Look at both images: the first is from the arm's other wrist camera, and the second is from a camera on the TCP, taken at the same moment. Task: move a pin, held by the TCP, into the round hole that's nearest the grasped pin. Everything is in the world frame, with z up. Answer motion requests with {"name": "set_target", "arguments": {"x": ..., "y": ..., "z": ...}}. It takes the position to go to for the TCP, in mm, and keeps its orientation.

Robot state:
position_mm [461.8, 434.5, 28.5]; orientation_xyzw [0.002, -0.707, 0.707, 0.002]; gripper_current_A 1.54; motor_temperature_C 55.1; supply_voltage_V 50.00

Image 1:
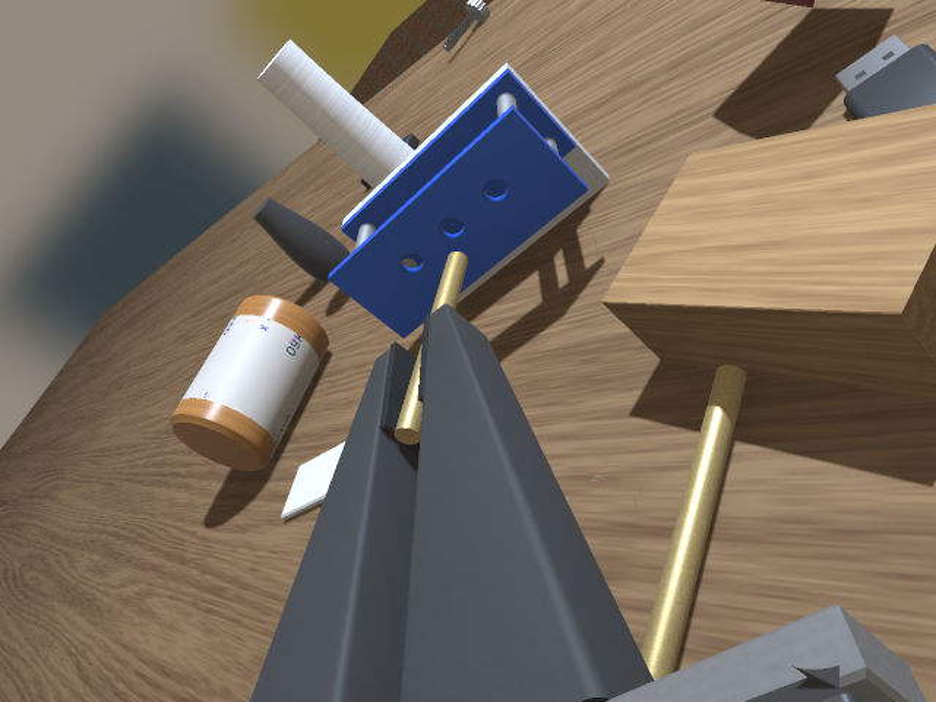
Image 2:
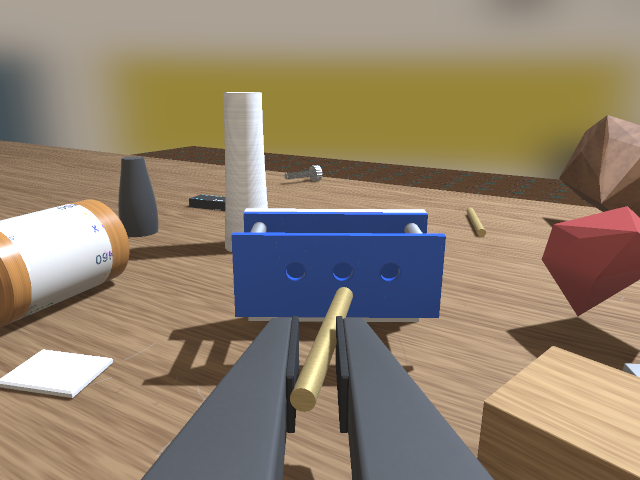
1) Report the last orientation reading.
[0.002, -0.707, 0.707, 0.002]
